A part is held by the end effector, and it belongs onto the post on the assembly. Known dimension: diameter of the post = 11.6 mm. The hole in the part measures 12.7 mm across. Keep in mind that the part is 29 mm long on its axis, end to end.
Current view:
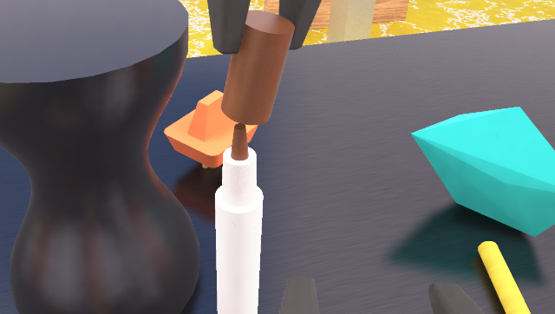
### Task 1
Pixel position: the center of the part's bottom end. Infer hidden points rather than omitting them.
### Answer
(245,111)

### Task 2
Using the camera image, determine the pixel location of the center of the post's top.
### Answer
(240,126)

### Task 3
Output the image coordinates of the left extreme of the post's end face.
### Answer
(234,126)

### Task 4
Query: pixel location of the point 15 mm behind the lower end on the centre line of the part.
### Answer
(256,67)

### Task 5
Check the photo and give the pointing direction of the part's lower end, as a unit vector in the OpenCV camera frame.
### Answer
[-0.21, 0.82, 0.53]

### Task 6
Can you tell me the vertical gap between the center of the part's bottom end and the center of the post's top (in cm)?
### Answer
0.4

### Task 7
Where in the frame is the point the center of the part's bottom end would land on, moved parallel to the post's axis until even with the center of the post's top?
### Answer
(245,122)

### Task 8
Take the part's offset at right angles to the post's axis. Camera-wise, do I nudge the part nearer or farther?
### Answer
nearer

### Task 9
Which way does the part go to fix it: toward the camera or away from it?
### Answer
Toward the camera, 2 mm.

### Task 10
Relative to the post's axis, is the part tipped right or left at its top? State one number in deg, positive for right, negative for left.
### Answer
11

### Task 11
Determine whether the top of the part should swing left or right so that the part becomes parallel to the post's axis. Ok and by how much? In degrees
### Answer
11° left

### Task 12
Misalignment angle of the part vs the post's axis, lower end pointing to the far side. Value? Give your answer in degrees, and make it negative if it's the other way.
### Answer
-1
